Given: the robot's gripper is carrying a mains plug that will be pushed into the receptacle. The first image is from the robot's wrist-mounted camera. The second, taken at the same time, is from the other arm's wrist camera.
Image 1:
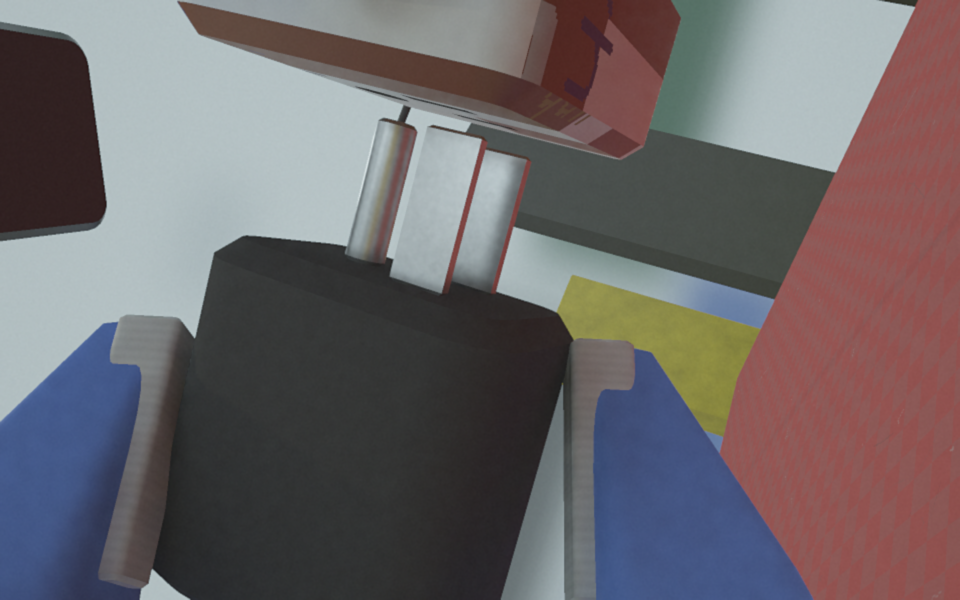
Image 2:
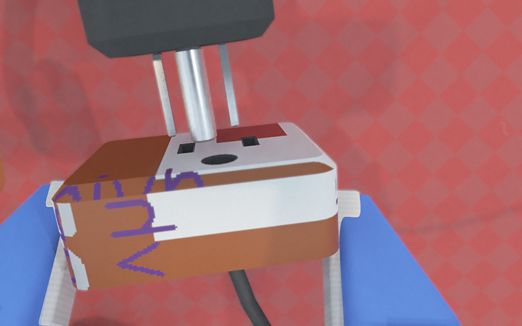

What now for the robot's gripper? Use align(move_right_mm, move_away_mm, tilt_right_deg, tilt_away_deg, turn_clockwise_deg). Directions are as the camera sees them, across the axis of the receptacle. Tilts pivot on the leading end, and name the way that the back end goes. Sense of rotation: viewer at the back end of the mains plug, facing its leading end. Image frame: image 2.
align(2.4, -4.4, 3, -1, 2)
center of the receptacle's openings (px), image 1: (424, 104)
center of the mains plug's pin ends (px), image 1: (442, 132)
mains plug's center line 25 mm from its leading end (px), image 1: (388, 346)
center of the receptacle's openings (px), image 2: (218, 150)
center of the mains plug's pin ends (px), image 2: (204, 134)
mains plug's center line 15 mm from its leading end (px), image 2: (190, 56)
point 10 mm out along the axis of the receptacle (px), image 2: (212, 98)
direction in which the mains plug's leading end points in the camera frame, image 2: [0.14, 0.95, 0.28]
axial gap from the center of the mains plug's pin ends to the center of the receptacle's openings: 2.6 mm
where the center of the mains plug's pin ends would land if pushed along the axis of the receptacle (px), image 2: (206, 146)
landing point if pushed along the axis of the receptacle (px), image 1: (448, 109)
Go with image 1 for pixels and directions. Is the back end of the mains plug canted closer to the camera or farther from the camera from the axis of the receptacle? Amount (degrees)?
3° closer
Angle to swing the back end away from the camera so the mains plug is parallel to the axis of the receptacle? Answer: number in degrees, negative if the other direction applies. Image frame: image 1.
+3
